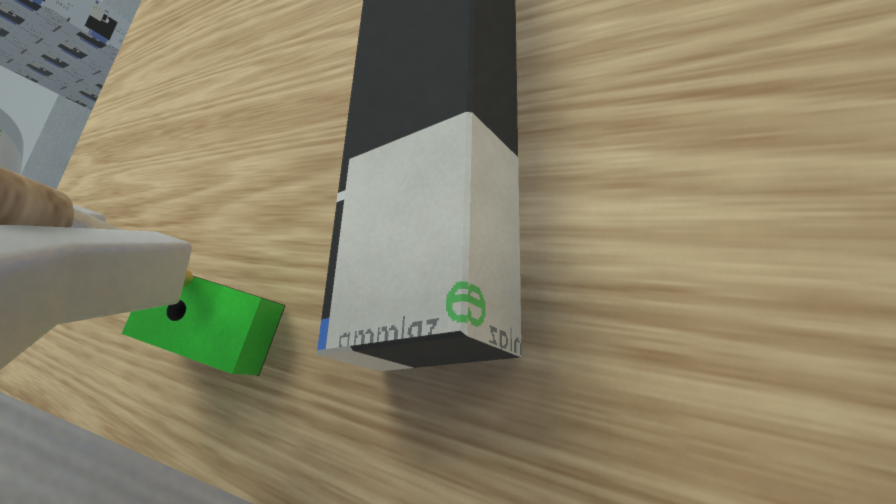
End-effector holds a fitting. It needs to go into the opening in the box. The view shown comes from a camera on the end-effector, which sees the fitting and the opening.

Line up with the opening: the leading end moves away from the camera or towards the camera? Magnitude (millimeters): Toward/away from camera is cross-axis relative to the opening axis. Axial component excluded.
0 mm

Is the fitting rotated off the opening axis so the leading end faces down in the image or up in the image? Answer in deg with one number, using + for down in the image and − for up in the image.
3

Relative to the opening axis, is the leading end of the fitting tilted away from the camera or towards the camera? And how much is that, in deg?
0 degrees

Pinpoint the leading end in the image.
[186, 278]

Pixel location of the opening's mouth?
[176, 310]

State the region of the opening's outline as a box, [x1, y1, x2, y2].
[166, 299, 186, 320]

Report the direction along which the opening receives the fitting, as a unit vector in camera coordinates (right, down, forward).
[0.16, 0.24, 0.96]

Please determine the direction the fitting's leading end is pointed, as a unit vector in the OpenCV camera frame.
[0.14, 0.28, 0.95]

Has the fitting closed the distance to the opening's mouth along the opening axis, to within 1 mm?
yes

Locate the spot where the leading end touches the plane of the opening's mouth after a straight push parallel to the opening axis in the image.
[188, 279]
